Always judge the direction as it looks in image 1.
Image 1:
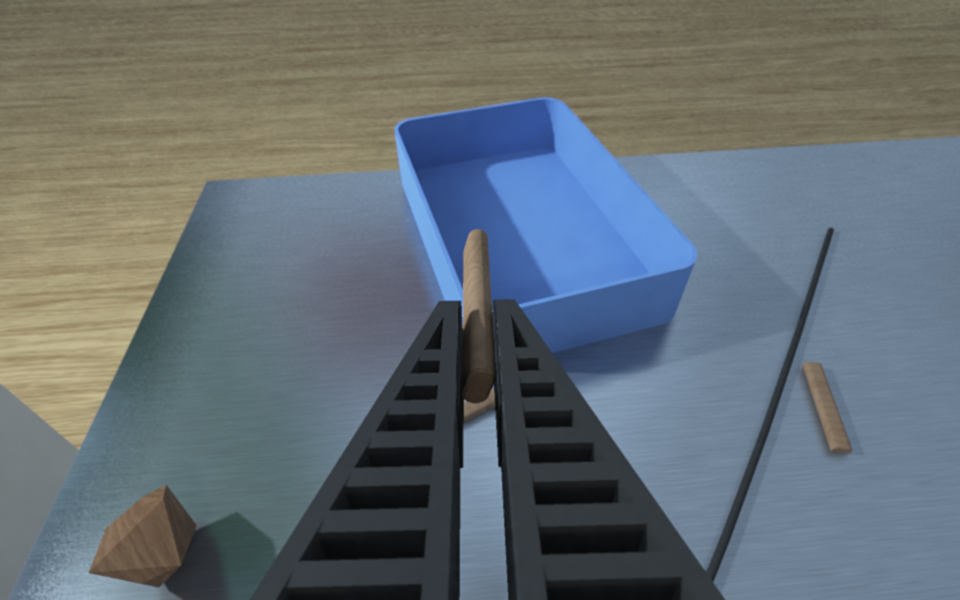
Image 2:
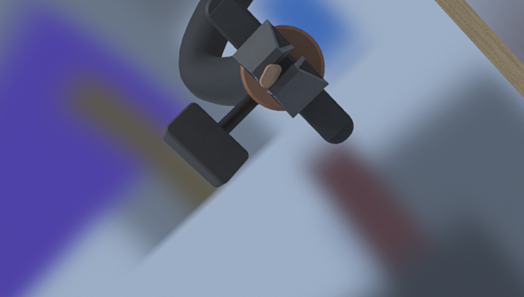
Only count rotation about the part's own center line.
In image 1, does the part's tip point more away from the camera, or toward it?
away
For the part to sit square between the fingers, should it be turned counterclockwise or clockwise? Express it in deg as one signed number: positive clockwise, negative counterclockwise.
-17
